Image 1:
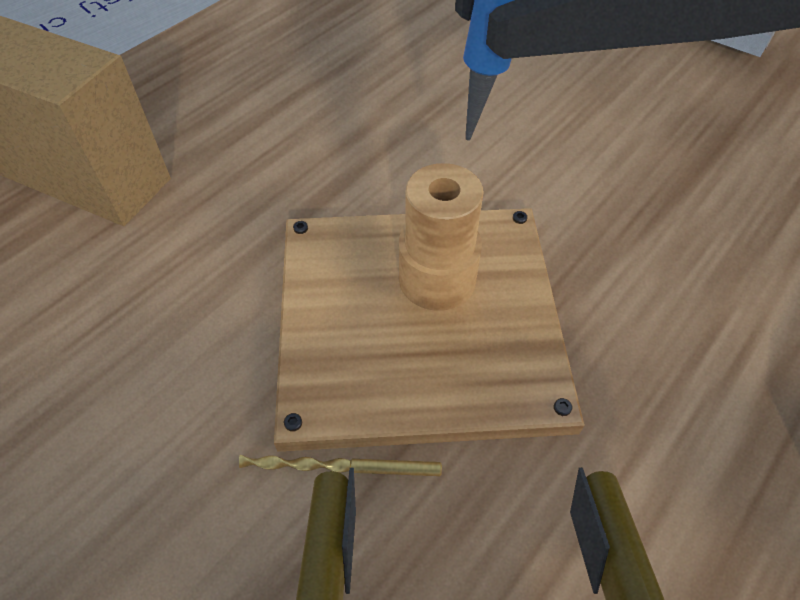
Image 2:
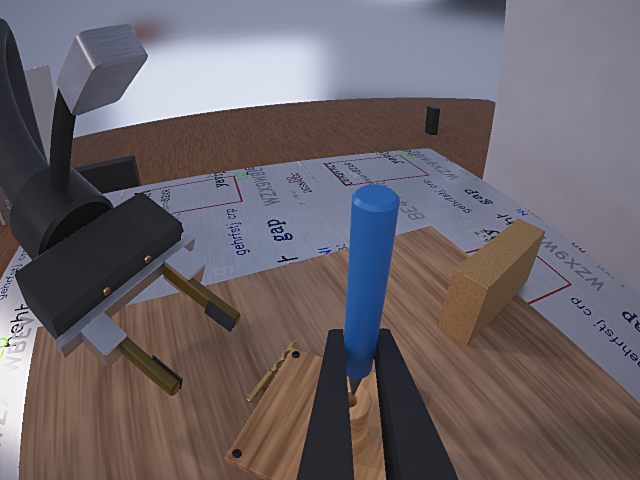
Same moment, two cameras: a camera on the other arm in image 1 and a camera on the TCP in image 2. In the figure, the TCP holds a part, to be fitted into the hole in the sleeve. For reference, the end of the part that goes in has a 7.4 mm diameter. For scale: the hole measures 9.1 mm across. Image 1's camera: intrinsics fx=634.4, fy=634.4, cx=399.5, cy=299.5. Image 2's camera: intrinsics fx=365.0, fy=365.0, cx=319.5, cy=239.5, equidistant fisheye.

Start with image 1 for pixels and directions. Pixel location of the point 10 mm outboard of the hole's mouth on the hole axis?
(446, 162)

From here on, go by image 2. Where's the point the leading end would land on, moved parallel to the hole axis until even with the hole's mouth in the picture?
(350, 411)

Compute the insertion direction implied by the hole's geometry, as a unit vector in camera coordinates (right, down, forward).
[0.00, 0.84, 0.54]

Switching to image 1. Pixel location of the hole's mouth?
(444, 189)

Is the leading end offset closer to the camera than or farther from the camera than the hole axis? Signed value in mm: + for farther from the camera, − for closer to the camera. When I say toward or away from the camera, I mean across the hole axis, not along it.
4

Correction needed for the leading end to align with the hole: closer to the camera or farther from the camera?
closer

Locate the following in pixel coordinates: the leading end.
(467, 138)

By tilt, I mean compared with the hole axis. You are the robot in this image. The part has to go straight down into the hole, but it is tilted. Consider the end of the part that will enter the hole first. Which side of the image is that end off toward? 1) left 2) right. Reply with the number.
1

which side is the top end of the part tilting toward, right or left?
right

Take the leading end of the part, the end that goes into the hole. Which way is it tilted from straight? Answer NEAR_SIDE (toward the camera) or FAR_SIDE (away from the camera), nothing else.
NEAR_SIDE

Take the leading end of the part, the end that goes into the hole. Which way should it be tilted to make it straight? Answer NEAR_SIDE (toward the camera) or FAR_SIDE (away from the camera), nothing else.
FAR_SIDE

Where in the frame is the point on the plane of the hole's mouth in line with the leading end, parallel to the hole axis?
(463, 180)

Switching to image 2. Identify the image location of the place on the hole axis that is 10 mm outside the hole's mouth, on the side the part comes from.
(349, 388)

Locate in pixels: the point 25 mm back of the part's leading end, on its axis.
(357, 364)

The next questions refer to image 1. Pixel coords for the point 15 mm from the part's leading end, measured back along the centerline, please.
(479, 90)

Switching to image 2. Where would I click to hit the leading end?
(353, 393)

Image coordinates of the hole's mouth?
(348, 399)
